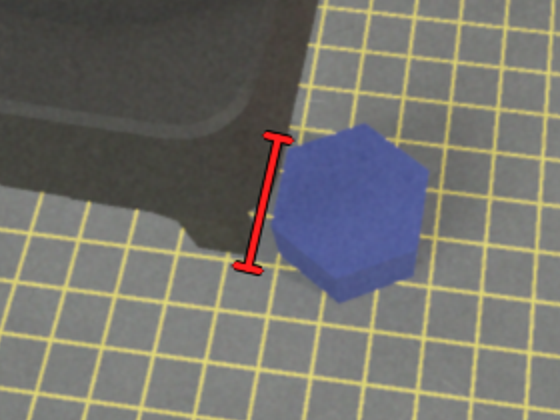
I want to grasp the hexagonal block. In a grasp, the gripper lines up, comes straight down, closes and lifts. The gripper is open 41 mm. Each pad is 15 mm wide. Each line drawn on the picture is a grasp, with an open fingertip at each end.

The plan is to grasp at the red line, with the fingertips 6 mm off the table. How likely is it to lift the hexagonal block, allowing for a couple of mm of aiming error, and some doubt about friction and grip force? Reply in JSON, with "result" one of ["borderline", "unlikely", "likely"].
{"result": "unlikely"}
